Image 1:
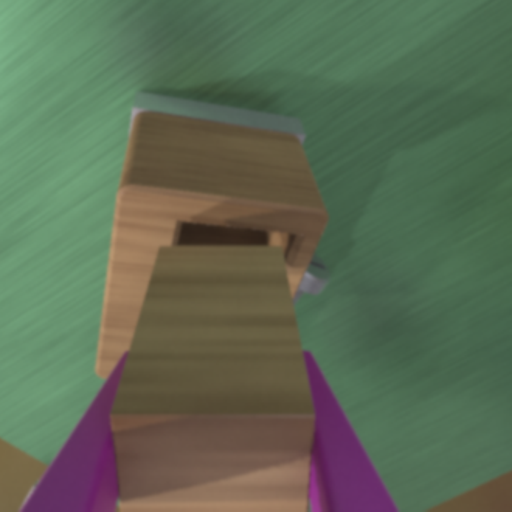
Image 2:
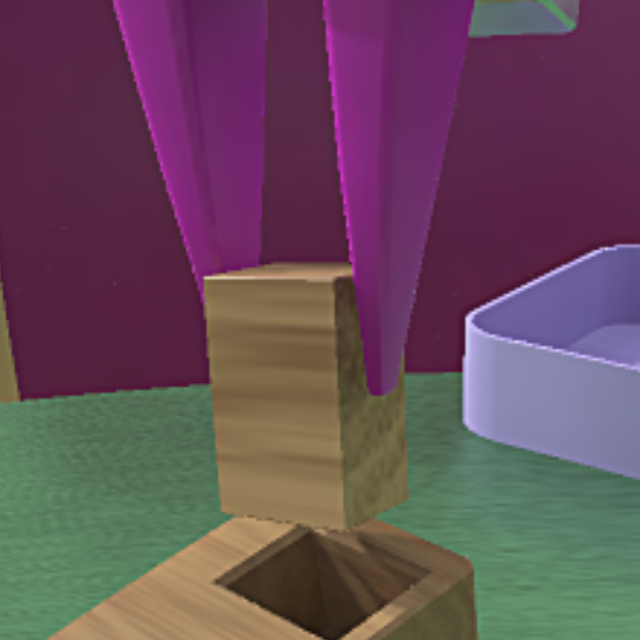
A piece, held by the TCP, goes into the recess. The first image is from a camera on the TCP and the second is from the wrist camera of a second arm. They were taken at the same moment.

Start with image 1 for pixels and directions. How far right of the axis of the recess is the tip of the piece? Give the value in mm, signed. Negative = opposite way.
-3.6

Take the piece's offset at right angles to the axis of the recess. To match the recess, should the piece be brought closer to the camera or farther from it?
Farther

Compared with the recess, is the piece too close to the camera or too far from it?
Too close

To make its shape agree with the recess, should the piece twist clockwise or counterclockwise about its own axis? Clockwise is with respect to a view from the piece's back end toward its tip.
Clockwise

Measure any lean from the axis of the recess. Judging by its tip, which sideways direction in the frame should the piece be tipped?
Left

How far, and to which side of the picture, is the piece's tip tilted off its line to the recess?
4° to the right

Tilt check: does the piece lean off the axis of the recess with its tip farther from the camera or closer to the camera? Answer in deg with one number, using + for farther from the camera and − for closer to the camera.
+15

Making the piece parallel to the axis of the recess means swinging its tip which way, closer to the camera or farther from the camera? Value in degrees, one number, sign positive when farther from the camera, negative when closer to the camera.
-15
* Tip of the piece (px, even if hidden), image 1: [221, 285]
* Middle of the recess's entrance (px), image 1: [230, 265]
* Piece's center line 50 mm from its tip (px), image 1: [214, 445]
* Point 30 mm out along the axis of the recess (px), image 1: [239, 348]
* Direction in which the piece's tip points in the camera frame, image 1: [0.00, -0.30, 0.95]
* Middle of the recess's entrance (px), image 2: [320, 576]
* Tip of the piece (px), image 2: [315, 506]
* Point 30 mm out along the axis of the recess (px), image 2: [302, 467]
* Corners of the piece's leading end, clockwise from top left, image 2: [224, 513], [289, 484], [405, 500], [344, 532]
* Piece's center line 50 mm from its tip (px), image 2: [303, 294]
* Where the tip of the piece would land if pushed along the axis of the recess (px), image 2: [323, 555]
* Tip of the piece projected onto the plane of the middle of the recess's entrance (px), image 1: [218, 249]

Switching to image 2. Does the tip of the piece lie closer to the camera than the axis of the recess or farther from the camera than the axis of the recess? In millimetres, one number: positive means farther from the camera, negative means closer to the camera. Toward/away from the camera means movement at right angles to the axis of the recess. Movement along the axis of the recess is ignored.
+8.3
